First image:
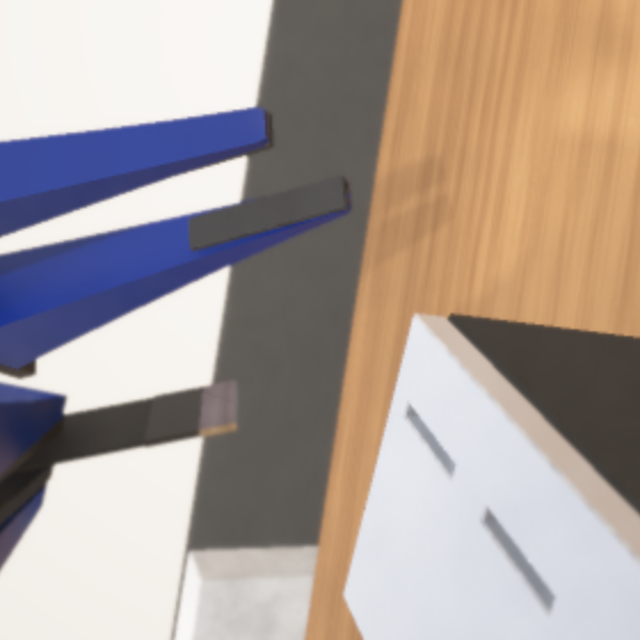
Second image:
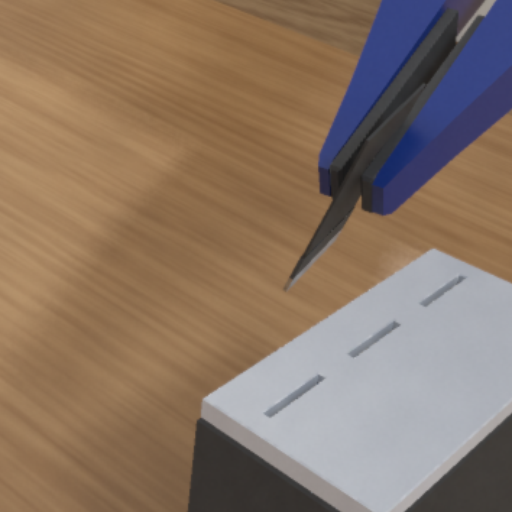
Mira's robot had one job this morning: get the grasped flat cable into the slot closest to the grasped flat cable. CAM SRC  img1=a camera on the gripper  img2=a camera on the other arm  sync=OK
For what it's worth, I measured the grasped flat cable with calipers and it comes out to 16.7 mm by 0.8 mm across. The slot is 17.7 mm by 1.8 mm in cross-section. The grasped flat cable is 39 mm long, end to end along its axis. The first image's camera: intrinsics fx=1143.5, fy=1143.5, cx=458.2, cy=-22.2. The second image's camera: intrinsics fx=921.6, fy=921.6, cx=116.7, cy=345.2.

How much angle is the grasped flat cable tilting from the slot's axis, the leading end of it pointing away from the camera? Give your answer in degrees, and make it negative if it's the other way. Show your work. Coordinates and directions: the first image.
If it were straight, the grasped flat cable would be seen about 75° from end-on
It's seen about 92° from end-on
Its tail end leans 92 - 75 = 17° farther from the camera, so its leading end points closer to the camera
So: -17

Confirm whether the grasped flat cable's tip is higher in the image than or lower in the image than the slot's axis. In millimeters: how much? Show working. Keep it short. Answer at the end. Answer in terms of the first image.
Leading end at [236, 403], slot at [428, 439]
Gap along the axis ≈ 27.2 mm
Pushed straight in, it lands at [442, 421]
Its miss has a component of 18.9 px up in the image
Scale that way ≈ 8.33 px/mm
Offset = 18.9 / 8.33 = 2.3 mm
So: higher, 2.3 mm

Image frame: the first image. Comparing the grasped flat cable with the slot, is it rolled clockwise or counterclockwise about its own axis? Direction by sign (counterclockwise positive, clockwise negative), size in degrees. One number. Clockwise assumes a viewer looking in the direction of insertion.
+8

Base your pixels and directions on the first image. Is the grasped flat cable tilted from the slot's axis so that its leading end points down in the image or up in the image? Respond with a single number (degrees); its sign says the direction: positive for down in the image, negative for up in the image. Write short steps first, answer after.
Leading end at [236, 403]
10 mm back along its center line: [150, 420]
If it were straight, that would be at [152, 395]
The difference has a component of 24.5 px down in the image
At about 9.27 px/mm, that's 24.5 / 9.27 = 2.6 mm
Its tail end leans asin(2.6 / 10) = 15° that way, so its leading end points up in the image
So: -15

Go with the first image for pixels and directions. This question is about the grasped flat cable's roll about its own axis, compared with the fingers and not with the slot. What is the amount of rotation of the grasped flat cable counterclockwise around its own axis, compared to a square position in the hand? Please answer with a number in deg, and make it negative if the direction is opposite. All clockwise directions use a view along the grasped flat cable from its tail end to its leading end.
-2

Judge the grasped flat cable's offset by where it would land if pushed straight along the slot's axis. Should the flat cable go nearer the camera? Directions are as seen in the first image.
No
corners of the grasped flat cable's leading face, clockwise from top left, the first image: [235, 379], [236, 385], [236, 430], [235, 422]
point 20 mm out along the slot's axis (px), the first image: [281, 427]
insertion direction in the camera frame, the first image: [0.90, 0.23, 0.38]
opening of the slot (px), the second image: [295, 394]
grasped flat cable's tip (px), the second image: [309, 264]
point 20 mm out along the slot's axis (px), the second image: [310, 311]
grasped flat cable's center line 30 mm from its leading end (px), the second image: [372, 153]
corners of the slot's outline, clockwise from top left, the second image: [263, 412], [318, 373], [325, 377], [270, 416]
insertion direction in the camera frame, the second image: [-0.02, 0.79, 0.61]
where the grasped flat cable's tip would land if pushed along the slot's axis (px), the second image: [289, 379]
